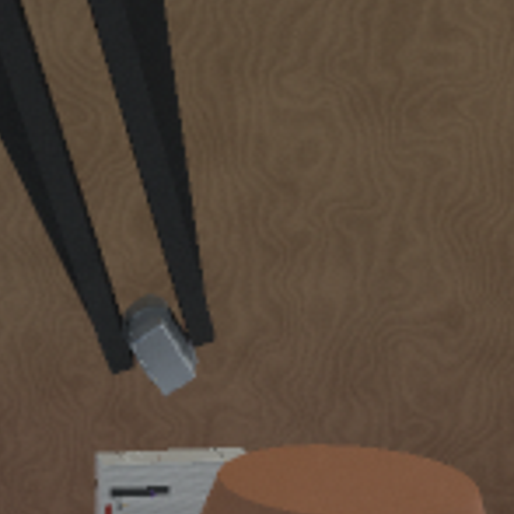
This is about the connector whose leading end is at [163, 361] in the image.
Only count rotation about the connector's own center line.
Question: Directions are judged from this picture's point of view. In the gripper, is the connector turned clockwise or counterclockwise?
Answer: Counterclockwise

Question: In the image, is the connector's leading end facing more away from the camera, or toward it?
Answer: Toward
